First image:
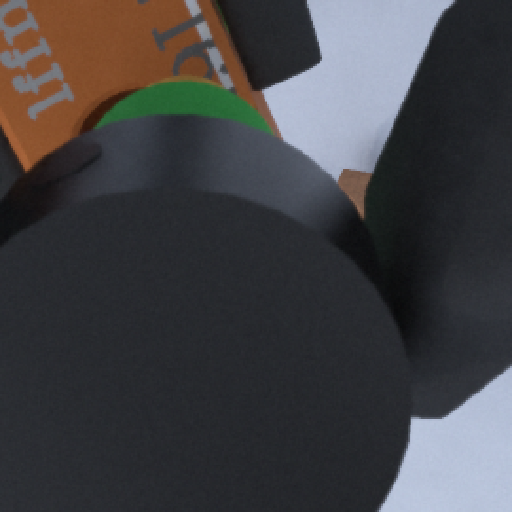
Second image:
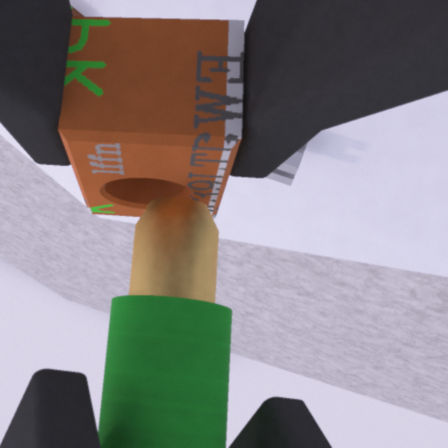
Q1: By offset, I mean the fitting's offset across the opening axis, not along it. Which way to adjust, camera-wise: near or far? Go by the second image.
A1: Far.

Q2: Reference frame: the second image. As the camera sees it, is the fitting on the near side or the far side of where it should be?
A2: the near side

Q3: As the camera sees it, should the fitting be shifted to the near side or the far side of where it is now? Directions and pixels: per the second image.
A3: the far side

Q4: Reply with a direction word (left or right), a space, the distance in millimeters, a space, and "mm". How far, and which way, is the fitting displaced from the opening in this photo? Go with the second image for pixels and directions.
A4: right 5.8 mm
